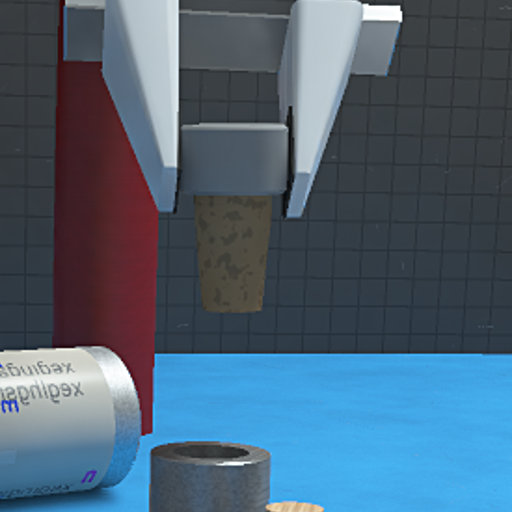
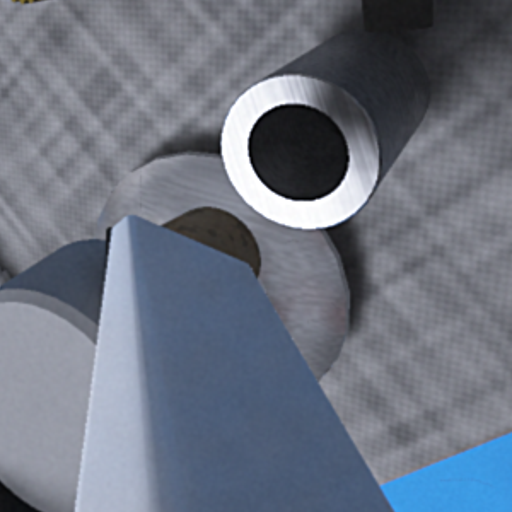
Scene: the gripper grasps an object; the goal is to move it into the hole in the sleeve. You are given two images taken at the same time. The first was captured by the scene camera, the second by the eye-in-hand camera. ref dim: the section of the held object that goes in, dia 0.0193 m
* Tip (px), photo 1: (231, 308)
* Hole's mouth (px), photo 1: (210, 451)
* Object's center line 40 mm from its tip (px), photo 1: (233, 147)
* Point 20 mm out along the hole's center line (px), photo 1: (213, 374)
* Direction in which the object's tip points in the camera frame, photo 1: [0.01, 0.96, 0.27]
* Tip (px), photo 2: (214, 253)
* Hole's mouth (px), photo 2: (296, 153)
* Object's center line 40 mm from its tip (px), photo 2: (69, 386)
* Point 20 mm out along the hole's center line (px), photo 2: (259, 187)
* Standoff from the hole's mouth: 36.5 mm
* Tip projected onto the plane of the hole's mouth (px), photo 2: (289, 177)
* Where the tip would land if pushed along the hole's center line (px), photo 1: (227, 450)

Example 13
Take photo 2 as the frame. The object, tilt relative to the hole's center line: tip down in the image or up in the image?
Down

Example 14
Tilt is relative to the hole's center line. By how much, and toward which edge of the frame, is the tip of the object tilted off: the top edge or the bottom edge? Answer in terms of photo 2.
2° toward the bottom edge

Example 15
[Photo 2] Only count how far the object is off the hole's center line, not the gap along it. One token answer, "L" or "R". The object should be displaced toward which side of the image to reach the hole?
R

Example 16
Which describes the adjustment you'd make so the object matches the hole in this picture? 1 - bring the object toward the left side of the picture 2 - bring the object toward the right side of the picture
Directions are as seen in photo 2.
2

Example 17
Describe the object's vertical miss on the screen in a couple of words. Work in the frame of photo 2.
Too far down

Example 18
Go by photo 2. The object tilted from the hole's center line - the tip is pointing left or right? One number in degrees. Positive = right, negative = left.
0

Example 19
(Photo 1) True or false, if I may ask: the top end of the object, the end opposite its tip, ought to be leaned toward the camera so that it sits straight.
False

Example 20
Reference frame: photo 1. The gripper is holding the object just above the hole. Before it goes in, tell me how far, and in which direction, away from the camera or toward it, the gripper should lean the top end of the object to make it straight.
2 degrees, away from the camera
